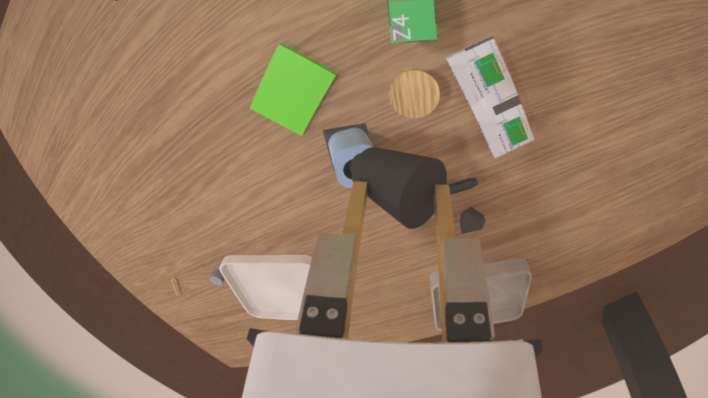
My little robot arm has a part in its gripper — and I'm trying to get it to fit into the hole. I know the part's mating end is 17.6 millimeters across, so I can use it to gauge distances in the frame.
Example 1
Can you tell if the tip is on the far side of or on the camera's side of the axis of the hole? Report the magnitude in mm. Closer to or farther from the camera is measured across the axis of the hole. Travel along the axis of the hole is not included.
12.9 mm to the camera's side
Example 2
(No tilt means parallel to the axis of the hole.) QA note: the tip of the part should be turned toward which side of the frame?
Right
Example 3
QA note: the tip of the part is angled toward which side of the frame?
Left
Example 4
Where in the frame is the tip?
[359, 164]
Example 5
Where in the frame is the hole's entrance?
[354, 169]
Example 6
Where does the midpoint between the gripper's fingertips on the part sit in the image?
[400, 187]
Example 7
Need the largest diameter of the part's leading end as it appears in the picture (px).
24
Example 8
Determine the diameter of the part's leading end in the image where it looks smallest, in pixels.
17
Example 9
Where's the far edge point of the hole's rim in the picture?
[358, 178]
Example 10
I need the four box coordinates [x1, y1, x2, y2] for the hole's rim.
[343, 158, 366, 179]
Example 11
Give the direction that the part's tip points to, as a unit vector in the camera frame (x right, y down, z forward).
[-0.74, -0.37, 0.56]
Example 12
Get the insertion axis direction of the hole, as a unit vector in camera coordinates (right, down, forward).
[-0.30, -0.54, 0.79]
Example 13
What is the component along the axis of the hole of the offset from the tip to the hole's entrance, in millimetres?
19.6
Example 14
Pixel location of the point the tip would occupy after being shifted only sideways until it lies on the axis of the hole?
[359, 181]
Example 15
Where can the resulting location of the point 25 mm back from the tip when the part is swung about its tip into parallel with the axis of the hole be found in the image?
[367, 182]
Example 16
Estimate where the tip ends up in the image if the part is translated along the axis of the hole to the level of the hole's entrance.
[354, 152]
